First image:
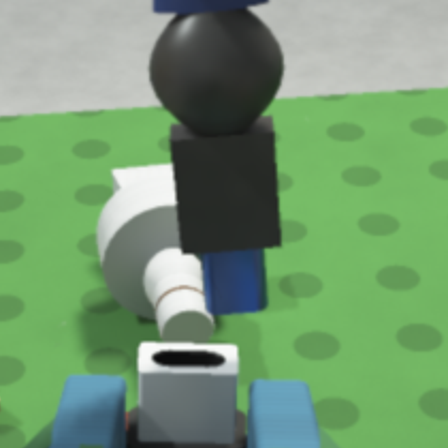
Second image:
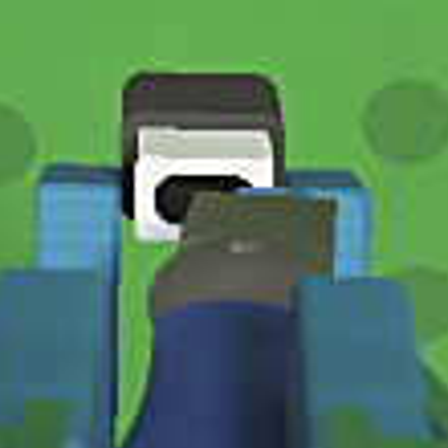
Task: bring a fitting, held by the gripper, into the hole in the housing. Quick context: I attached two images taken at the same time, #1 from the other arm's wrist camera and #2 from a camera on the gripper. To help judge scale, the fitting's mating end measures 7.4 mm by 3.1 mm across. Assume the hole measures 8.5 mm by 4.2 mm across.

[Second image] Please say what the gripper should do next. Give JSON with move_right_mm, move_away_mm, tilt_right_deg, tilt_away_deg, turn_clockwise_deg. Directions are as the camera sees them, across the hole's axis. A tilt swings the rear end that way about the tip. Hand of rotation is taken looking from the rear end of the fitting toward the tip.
{"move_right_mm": -5.6, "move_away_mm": 0.7, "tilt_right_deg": 7, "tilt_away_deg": 2, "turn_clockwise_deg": 0}
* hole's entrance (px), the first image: [188, 358]
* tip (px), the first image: [237, 308]
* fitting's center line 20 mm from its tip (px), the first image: [222, 138]
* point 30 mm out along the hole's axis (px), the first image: [194, 102]
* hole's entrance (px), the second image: [204, 200]
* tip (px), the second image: [273, 205]
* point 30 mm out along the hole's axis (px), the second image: [213, 317]
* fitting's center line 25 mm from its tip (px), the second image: [247, 296]
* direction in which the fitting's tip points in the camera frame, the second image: [0.07, -0.34, 0.94]
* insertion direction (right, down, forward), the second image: [-0.05, -0.36, 0.93]
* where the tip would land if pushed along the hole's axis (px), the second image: [270, 185]
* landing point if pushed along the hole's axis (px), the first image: [234, 354]
